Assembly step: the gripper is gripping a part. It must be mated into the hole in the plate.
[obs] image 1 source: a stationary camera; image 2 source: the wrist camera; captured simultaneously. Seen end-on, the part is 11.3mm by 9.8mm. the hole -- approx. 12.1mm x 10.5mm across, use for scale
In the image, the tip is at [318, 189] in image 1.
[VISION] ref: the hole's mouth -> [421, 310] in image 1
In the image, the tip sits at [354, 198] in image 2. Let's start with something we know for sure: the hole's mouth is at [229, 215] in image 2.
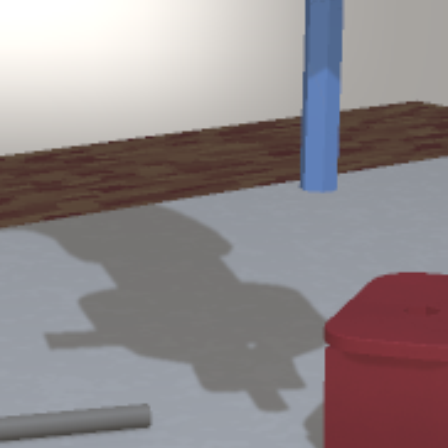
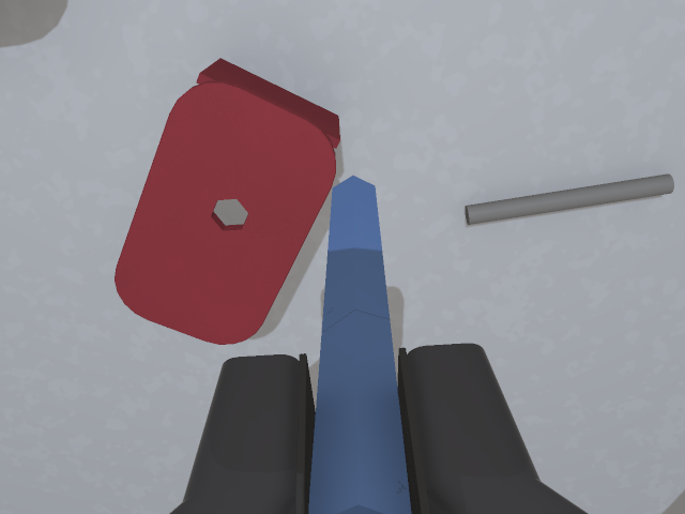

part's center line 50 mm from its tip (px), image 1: [324, 13]
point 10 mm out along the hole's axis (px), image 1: [422, 279]
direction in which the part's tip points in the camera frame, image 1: [-0.05, 0.95, 0.32]
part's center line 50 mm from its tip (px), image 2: [356, 324]
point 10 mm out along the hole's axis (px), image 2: [224, 227]
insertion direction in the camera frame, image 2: [-0.02, -0.45, 0.89]
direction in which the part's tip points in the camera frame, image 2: [0.01, -0.48, 0.88]
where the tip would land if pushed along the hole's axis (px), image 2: [348, 147]
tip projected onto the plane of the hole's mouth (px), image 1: [316, 333]

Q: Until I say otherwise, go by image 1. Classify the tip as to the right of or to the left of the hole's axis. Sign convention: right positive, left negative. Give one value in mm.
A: -32.4

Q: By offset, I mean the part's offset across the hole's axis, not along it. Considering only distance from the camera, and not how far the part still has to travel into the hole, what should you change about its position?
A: Move it farther from the camera

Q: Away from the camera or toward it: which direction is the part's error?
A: Toward the camera.

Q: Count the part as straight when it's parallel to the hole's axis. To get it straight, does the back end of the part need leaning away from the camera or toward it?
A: Toward the camera

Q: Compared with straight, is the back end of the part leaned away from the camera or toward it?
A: Away from the camera

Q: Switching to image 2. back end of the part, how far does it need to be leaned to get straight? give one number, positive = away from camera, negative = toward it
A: -2.2°

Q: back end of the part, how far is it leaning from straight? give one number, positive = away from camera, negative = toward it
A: +2.2°

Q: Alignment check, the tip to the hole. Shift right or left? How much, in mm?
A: left, 31.5 mm

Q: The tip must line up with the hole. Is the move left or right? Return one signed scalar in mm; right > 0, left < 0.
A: -31.5
